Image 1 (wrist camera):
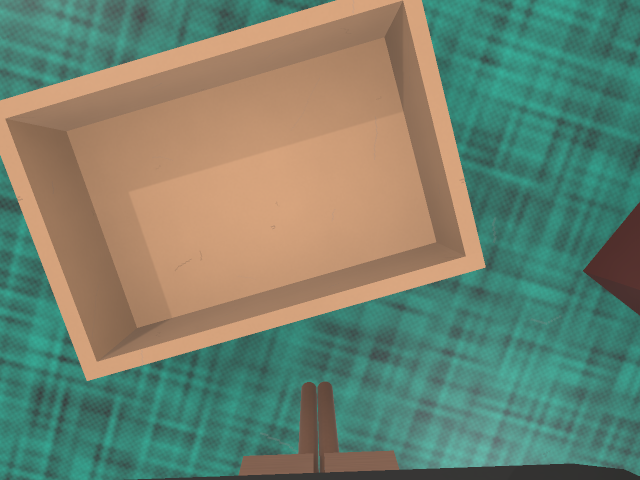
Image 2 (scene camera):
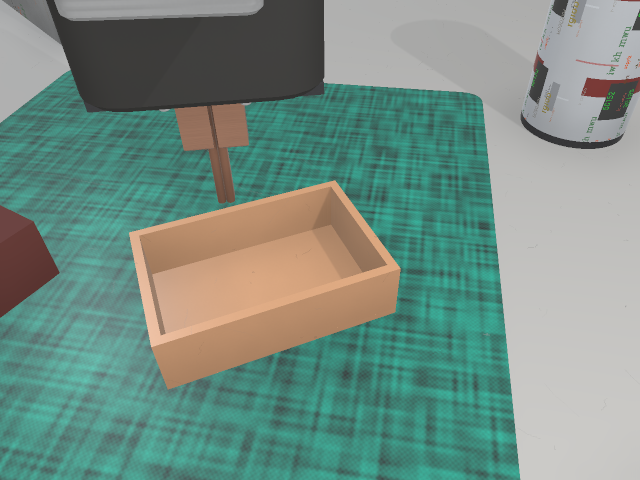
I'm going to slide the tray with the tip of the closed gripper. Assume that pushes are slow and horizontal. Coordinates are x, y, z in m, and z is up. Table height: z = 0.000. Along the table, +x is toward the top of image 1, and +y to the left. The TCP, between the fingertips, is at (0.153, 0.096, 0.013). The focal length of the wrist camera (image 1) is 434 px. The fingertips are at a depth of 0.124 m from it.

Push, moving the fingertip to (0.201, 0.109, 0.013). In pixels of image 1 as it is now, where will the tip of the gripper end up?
(268, 231)

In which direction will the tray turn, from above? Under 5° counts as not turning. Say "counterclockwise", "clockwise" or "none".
none
